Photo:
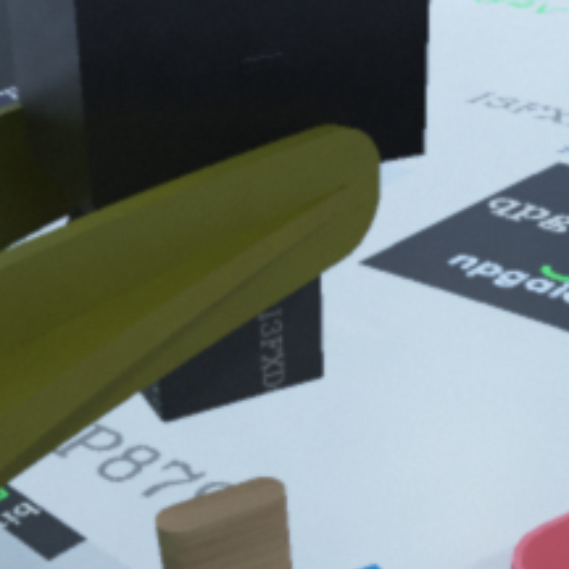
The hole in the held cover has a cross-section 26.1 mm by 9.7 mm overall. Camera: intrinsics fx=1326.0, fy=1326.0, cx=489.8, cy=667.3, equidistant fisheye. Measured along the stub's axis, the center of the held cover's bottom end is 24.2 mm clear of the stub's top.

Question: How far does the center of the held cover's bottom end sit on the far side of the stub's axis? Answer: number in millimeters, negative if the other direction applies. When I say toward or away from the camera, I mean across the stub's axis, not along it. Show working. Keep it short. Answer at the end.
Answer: Lower end at (230, 383), stub at (220, 503)
Gap along the axis ≈ 24.2 mm
Pushed straight on, it lands at (242, 498)
Its miss has a component of 2.5 px further from the camera
Scale that way ≈ 3.1 px/mm
Offset = 2.5 / 3.1 = 0.8 mm
Answer: 0.8
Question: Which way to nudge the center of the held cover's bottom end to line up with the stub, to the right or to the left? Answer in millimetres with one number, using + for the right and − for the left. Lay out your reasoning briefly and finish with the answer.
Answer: Lower end at (230, 383), stub at (220, 503)
Gap along the axis ≈ 24.2 mm
Pushed straight on, it lands at (242, 498)
Its miss has a component of 21.7 px to the right
Scale that way ≈ 5.49 px/mm
Offset = 21.7 / 5.49 = 4.0 mm
Answer: -4.0
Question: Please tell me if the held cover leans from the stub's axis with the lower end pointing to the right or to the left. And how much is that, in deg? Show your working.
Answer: Lower end at (230, 383)
50 mm back along its center line: (214, 107)
If it were straight, that would be at (208, 105)
The difference has a component of 5.7 px to the right
At about 6.54 px/mm, that's 5.7 / 6.54 = 0.9 mm
Its tail end leans asin(0.9 / 50) = 1° that way, so its lower end points to the left
Answer: 1° left
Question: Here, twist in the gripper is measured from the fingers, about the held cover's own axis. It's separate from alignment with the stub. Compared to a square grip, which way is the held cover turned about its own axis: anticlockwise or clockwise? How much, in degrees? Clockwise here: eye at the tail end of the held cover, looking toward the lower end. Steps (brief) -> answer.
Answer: Across its lower end, its midline runs from (149, 406) to (309, 361)
Square in the fingers, that would run from (170, 421) to (286, 348)
So it's rolled about 25° clockwise
Answer: 25° clockwise
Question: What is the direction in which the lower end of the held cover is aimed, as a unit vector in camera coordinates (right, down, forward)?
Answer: [-0.05, 0.73, 0.68]
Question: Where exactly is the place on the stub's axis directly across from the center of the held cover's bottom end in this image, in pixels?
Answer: (208, 388)
